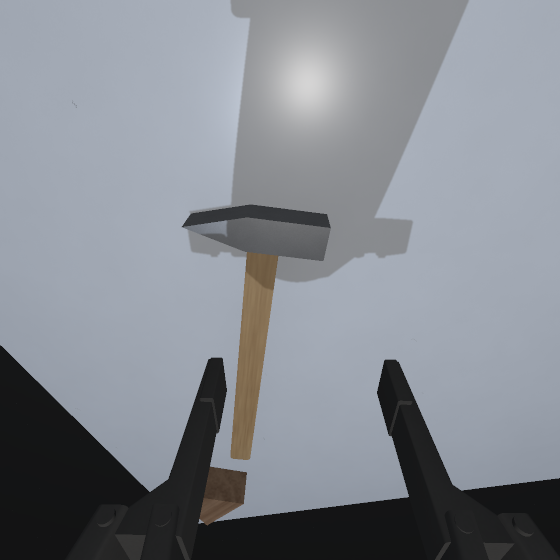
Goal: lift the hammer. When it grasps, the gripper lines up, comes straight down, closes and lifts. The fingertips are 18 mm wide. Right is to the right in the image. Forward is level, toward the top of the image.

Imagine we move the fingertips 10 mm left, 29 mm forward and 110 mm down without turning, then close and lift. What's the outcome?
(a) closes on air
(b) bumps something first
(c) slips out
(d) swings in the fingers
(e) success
b

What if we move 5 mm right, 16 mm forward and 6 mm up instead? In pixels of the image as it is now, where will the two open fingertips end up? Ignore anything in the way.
(232, 356) and (404, 358)

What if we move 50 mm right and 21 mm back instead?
(337, 408) and (482, 410)

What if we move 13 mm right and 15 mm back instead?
(257, 397) and (404, 399)

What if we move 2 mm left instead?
(219, 374) and (374, 376)

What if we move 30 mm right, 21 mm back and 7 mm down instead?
(294, 394) and (433, 396)

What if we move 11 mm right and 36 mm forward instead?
(245, 306) and (425, 308)

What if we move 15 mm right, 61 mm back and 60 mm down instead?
(269, 369) and (367, 370)

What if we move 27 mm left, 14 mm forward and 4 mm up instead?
(151, 357) and (318, 359)
